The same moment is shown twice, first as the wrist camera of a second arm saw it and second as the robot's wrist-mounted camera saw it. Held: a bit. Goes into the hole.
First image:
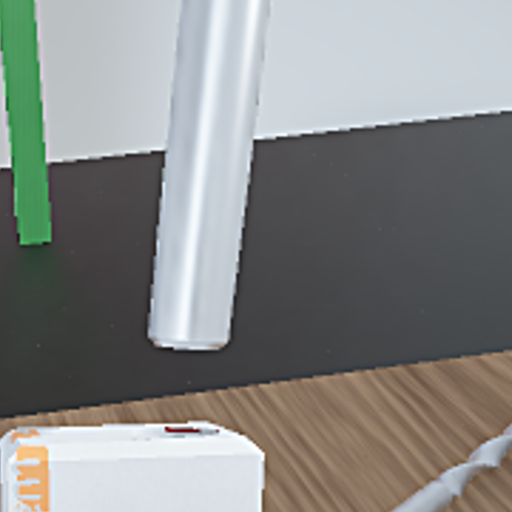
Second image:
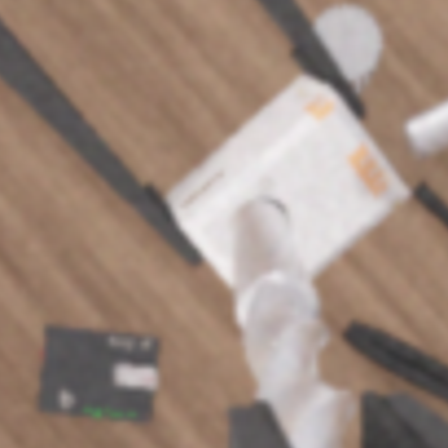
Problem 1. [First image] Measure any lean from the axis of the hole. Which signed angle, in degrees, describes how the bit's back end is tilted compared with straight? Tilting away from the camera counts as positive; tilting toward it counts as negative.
-2°
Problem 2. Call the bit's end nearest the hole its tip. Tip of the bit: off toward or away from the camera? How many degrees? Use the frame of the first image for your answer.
Away, 2°
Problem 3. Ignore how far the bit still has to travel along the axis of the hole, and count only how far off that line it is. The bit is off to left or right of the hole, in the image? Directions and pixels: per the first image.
Right
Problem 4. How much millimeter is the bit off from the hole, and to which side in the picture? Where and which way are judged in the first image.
2 mm to the right
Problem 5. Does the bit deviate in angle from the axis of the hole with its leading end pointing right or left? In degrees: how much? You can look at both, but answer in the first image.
left, 5°
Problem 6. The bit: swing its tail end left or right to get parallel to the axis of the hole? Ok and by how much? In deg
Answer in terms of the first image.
left, 5°
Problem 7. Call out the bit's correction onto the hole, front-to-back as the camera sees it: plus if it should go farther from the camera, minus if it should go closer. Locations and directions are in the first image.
+4 mm
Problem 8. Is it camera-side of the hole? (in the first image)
Yes.
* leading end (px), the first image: (186, 346)
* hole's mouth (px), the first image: (174, 432)
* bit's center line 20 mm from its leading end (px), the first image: (204, 189)
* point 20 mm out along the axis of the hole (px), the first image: (176, 289)
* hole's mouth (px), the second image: (262, 234)
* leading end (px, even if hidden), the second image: (255, 231)
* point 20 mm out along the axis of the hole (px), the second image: (281, 259)
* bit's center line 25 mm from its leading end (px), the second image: (265, 266)
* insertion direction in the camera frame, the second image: [-0.13, -0.40, 0.91]
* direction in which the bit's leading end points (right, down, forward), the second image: [-0.03, -0.41, 0.91]
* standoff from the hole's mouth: 12 mm
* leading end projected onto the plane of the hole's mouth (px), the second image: (245, 217)
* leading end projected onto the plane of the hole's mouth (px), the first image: (184, 435)
